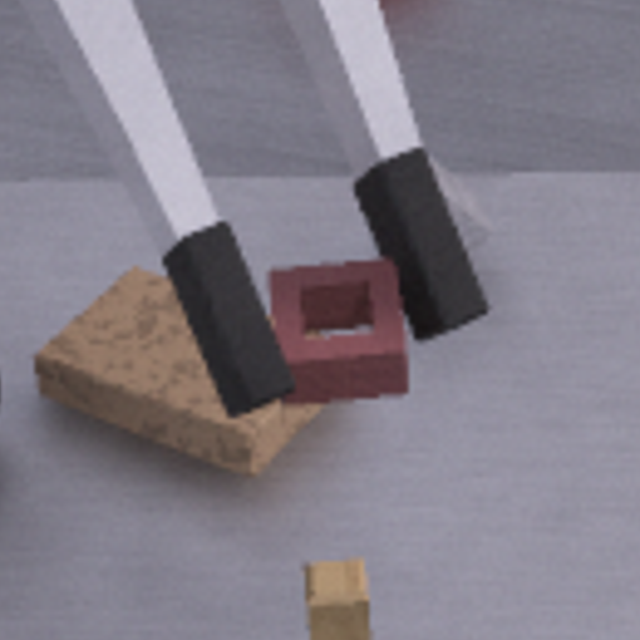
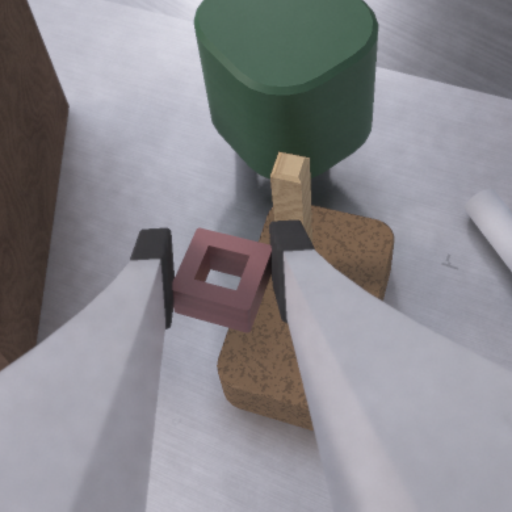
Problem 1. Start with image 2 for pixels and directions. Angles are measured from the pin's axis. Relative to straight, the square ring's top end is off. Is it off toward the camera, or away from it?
away
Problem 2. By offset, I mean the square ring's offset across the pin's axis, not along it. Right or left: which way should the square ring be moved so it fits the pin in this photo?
right
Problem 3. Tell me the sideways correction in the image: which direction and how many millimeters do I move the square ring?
Right, 16.2 mm
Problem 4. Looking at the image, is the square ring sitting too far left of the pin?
Yes
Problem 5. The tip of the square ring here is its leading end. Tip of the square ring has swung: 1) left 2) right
1
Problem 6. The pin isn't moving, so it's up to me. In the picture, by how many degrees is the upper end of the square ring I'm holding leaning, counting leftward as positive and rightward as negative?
-4°
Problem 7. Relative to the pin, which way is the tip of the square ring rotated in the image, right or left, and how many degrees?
Left, 4 degrees
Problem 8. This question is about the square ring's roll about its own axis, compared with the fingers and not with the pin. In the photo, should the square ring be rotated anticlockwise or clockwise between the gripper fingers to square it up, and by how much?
It should be rotated 22° anticlockwise between the fingers.
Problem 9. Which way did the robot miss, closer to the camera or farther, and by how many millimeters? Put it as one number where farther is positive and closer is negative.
-29.3 mm
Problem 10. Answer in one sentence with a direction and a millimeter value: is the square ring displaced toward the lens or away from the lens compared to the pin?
It is displaced 29.3 mm toward the lens.
